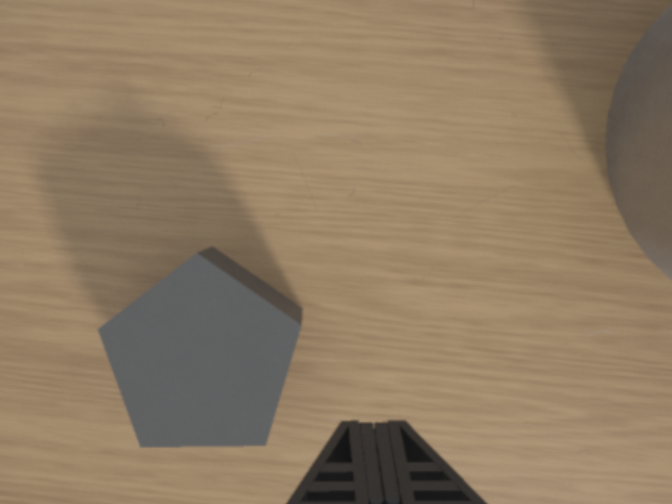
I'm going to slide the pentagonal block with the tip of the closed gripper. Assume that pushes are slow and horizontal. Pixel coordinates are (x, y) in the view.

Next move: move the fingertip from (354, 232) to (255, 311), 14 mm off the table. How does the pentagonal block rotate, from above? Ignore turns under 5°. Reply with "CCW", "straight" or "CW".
straight

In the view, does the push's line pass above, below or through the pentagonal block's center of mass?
Through it

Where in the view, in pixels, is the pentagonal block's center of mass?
(208, 348)
